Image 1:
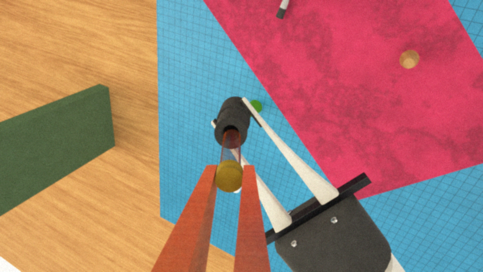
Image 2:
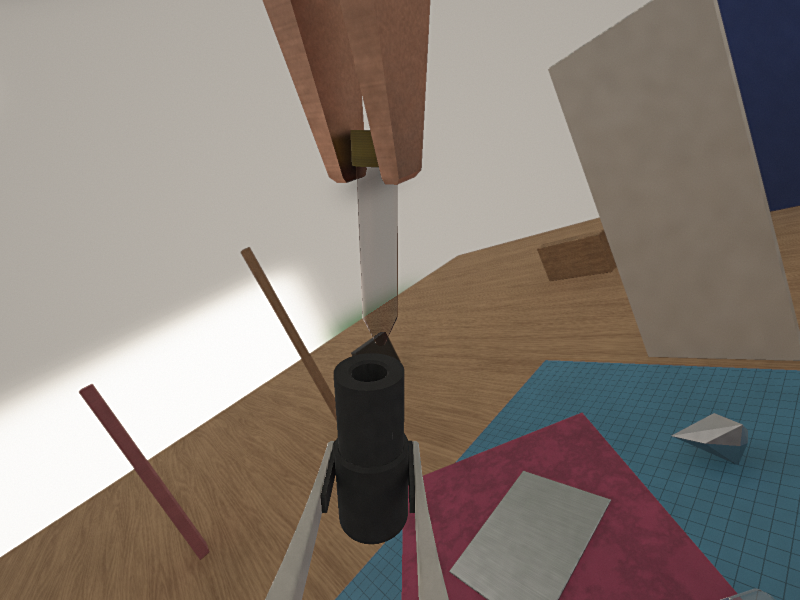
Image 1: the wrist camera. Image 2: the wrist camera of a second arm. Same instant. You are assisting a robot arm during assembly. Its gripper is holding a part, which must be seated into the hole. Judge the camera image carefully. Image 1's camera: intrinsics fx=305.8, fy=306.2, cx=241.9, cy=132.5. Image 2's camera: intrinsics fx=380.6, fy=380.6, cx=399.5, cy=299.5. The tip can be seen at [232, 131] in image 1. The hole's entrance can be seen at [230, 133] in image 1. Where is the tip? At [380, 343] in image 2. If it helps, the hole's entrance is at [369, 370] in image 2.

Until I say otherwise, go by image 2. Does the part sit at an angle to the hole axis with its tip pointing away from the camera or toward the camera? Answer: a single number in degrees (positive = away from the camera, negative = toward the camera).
4
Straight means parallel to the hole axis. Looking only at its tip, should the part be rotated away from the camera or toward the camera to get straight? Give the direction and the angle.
Toward the camera, 4°
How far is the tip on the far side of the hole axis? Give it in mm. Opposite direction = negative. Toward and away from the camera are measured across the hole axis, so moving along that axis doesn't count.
1.7
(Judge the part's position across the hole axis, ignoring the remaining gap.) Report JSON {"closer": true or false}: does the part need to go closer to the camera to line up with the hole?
{"closer": true}
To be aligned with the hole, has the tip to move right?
no
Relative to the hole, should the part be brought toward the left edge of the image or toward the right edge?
It should be brought toward the left edge.
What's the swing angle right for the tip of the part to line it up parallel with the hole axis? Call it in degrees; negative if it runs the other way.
0
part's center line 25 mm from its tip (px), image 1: [231, 149]
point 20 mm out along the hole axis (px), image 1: [228, 144]
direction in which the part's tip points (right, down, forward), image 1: [-0.01, -0.36, 0.93]
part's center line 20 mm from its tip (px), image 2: [379, 279]
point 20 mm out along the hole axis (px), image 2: [367, 307]
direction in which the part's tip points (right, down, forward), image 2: [0.00, 0.91, 0.41]
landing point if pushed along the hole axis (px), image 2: [381, 367]
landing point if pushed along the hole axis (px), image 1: [233, 128]
